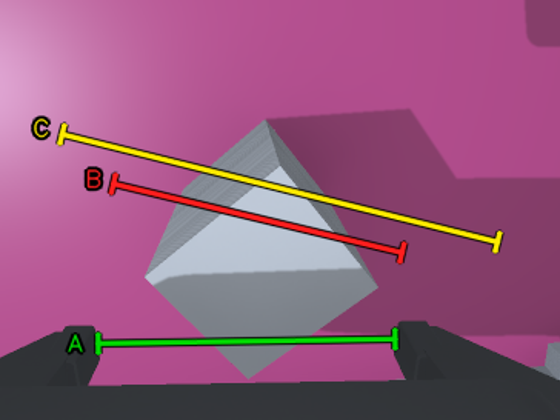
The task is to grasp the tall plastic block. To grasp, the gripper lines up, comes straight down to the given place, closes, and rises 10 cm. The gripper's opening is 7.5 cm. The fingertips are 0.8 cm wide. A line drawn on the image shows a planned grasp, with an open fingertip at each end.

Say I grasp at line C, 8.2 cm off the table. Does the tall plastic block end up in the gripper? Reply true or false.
false
